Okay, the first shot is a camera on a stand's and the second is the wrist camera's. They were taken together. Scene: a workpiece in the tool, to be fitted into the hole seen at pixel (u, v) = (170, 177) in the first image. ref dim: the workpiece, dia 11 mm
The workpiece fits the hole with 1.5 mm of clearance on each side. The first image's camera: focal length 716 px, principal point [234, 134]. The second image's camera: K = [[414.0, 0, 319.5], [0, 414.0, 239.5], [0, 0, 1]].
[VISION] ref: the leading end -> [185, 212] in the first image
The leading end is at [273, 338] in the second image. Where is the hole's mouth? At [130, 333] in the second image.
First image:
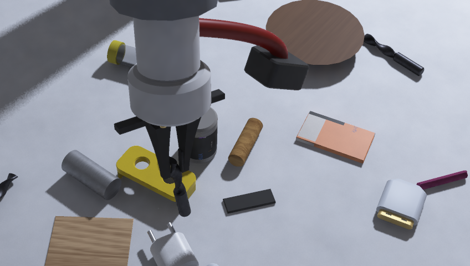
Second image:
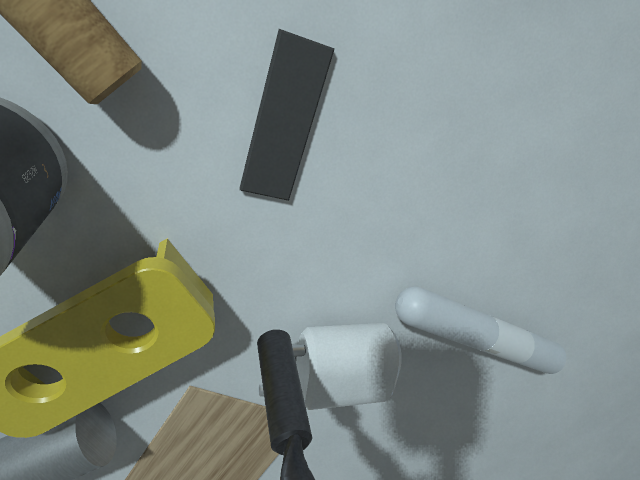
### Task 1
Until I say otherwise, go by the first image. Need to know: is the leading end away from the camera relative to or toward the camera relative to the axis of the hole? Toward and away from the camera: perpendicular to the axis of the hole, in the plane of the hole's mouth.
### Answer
Toward

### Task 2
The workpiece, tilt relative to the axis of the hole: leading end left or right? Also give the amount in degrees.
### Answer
6.7 degrees right

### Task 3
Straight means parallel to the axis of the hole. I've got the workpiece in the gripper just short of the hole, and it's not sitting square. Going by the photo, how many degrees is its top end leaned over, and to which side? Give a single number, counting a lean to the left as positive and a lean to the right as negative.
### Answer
6.7°

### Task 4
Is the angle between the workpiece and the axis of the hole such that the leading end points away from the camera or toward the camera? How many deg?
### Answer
3.0 degrees away

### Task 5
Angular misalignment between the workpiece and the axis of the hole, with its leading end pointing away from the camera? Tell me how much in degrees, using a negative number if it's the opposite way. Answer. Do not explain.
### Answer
+3.0
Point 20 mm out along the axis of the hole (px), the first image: [169, 164]
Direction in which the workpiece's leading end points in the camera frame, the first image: [0.08, 0.60, 0.79]
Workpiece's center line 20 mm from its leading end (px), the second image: [282, 391]
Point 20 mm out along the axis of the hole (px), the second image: [118, 383]
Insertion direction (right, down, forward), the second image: [-0.24, -0.46, 0.85]
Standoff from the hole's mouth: 2 mm
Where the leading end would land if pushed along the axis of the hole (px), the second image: [272, 334]
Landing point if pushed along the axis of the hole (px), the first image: [185, 213]
